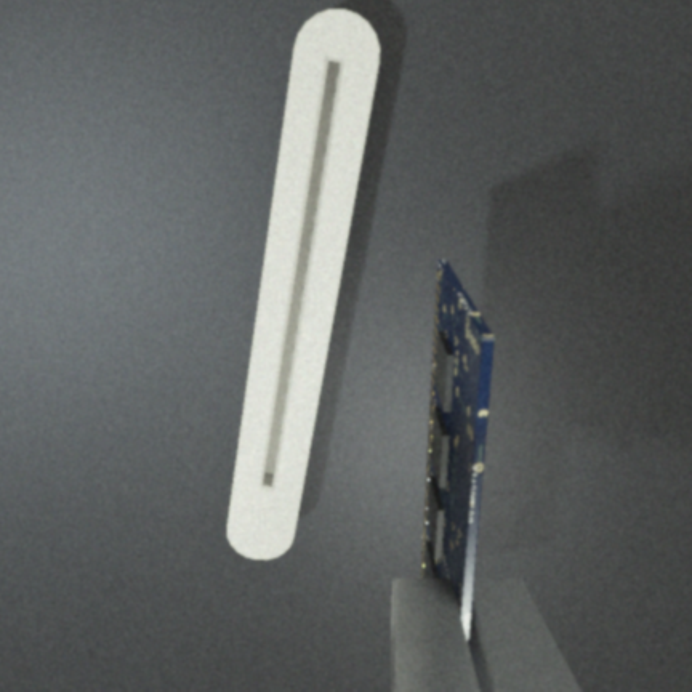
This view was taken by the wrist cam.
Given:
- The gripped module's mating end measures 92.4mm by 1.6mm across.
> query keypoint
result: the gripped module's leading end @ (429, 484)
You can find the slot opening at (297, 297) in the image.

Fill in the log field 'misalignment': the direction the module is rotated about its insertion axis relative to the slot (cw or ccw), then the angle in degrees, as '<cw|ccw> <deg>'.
ccw 9

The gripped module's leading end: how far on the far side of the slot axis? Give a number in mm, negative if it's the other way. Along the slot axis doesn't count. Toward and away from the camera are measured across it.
+36.3

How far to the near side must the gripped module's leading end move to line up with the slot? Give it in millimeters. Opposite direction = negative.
+36.3

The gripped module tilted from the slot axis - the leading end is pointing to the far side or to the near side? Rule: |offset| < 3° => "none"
none

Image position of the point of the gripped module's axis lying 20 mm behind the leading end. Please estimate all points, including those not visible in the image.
(446, 552)

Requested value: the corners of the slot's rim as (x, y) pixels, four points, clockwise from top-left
(327, 69), (339, 71), (272, 482), (262, 481)

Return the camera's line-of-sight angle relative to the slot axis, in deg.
19

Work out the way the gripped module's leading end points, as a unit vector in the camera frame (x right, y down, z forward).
[0.02, -0.33, 0.94]

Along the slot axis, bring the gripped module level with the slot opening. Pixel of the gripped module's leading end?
(417, 439)

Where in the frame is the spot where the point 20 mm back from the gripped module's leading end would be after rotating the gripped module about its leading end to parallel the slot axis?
(446, 552)
